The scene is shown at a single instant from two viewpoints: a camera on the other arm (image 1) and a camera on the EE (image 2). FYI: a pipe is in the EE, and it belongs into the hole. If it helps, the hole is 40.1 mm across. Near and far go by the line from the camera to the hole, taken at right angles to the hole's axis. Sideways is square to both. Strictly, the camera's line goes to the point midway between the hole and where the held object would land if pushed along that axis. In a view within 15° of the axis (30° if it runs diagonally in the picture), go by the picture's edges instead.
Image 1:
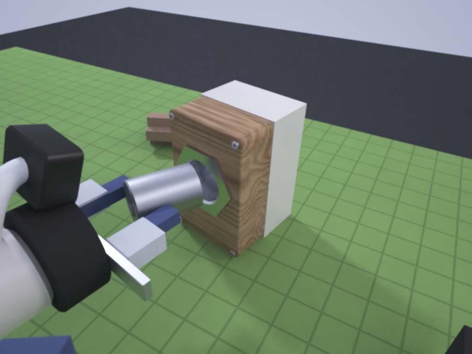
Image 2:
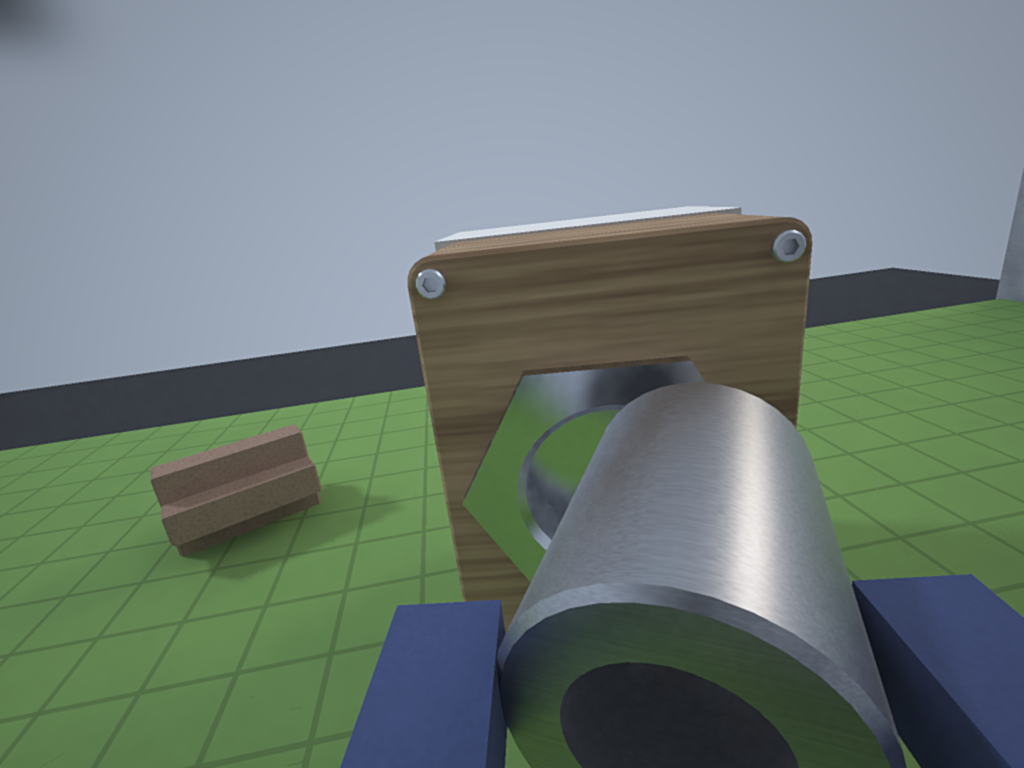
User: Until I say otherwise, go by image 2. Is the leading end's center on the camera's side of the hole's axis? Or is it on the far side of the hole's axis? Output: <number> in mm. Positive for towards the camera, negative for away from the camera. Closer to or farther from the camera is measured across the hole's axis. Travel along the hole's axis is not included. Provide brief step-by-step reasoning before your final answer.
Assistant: Image 2: leading end at (697, 478), hole at (612, 493)
Image 1: leading end at (193, 184), hole at (200, 182)
Let g be the gap along the axis, d the offset away from image 2's camera, and s the offset to the right in image 2
s ≈ 16.8 mm
In image 2 it looks 0.7 mm out along the axis: 0.54 g + 0.83 d - 0.11 s = 0.7
In image 1 it looks 6.1 mm out along the axis: 0.83 g + 0.26 d - 0.49 s = 6.1
Solving: g = 20.5 mm, d = -10.3 mm
So: 10.3

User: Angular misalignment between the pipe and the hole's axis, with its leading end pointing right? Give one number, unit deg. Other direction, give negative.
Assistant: 18

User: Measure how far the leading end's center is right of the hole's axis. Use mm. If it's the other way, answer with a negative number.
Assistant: 16.8
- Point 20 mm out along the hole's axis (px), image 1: (183, 192)
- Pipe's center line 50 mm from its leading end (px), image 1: (131, 204)
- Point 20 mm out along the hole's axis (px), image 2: (627, 549)
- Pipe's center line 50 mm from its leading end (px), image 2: (671, 748)
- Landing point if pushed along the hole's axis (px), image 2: (669, 430)
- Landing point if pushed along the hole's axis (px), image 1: (210, 174)
